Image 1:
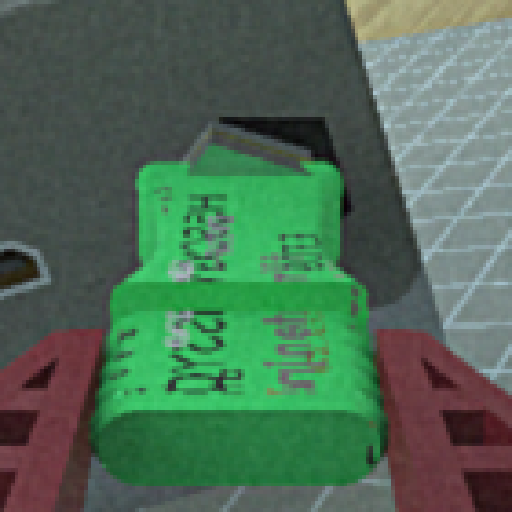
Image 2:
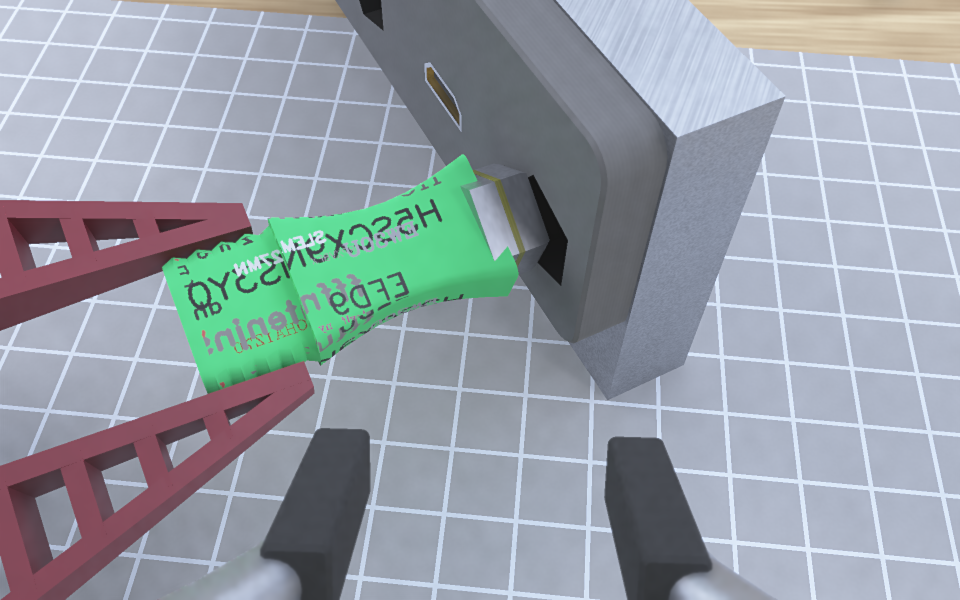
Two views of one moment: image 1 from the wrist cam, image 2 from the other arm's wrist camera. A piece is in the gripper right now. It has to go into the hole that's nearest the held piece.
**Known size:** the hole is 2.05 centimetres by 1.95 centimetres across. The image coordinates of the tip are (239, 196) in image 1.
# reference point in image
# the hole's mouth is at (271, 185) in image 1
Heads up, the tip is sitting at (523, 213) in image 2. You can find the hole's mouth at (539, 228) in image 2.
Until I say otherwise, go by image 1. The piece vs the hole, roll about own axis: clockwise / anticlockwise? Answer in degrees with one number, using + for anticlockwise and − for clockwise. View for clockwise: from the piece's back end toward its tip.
-18

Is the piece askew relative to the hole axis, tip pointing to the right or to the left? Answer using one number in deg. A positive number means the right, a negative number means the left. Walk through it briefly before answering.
Tip at (239, 196)
50 mm back along its center line: (239, 391)
If it were straight, that would be at (260, 383)
The difference has a component of 21.9 px to the left
At about 11.58 px/mm, that's 21.9 / 11.58 = 1.9 mm
Its back end leans asin(1.9 / 50) = 2° that way, so its tip points to the right
So: 2

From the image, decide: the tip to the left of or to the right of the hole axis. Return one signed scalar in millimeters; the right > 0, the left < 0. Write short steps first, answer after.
Tip at (239, 196), hole at (271, 185)
Gap along the axis ≈ 0.9 mm
Pushed straight in, it lands at (239, 194)
Its miss has a component of 33.3 px to the left
Scale that way ≈ 8.14 px/mm
Offset = 33.3 / 8.14 = 4.1 mm
So: -4.1

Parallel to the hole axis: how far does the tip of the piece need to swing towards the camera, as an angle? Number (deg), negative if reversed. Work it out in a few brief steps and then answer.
If it were straight, the piece would be seen about 19° from end-on
It's seen about 20° from end-on
Its back end leans 20 - 19 = 1° further from the camera, so its tip points nearer to the camera
So: -1
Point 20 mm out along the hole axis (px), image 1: (282, 243)
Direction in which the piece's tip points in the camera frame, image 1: [0.00, -0.31, 0.95]
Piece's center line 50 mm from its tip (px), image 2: (244, 310)
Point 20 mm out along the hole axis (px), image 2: (434, 269)
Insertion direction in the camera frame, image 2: [0.89, -0.36, 0.28]
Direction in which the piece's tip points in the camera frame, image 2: [0.91, -0.34, 0.26]
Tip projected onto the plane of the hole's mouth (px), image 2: (527, 211)

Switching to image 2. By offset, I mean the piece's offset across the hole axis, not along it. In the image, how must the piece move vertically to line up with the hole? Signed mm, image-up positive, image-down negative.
-3.5 mm

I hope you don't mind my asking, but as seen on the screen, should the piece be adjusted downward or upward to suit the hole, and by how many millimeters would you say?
Downward, 3.5 mm
